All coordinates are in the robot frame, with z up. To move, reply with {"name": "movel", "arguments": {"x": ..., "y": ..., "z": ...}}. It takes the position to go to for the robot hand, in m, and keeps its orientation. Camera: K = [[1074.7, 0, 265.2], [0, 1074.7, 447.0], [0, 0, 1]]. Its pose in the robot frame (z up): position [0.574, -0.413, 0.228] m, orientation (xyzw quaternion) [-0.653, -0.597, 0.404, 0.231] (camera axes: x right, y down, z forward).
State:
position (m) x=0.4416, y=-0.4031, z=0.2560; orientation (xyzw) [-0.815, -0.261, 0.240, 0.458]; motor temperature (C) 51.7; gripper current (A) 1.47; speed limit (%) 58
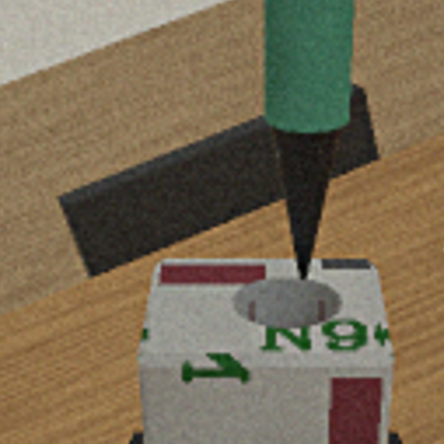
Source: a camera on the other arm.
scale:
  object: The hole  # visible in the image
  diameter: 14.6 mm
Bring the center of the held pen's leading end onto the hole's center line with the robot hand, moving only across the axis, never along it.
{"name": "movel", "arguments": {"x": 0.4431, "y": -0.4051, "z": 0.2565}}
